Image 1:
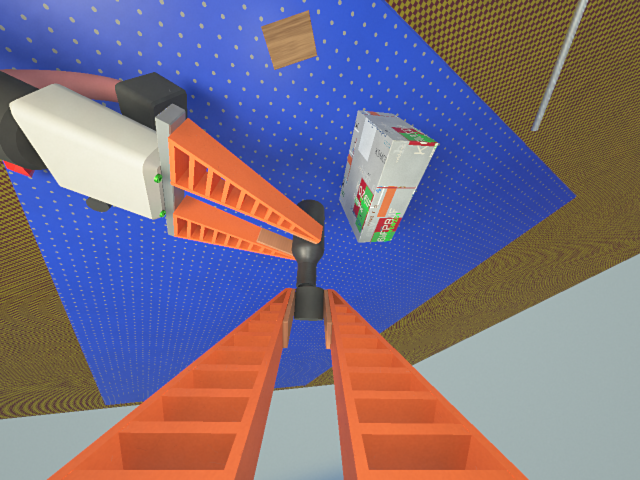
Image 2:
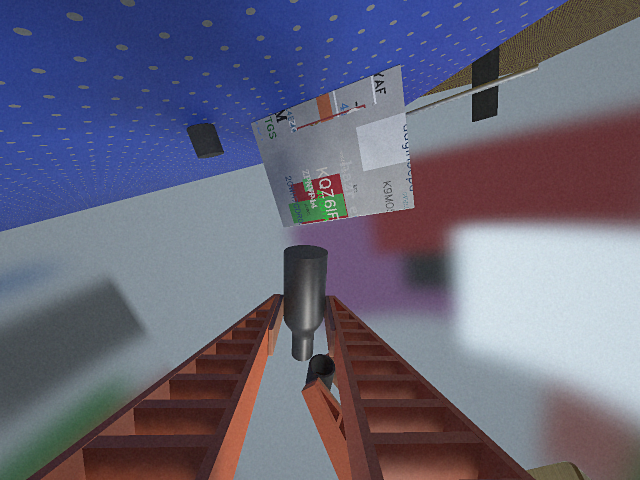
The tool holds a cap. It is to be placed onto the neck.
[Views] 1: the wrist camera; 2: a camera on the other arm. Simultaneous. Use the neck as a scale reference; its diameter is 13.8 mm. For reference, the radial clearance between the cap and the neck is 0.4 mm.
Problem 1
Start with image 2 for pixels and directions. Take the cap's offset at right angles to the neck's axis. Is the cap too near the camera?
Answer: Yes
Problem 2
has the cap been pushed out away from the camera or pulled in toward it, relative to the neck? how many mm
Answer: pulled in toward the camera, 2.7 mm
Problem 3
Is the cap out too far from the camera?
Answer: No
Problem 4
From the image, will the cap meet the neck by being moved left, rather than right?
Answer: Yes
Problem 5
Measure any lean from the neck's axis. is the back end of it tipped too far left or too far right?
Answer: left
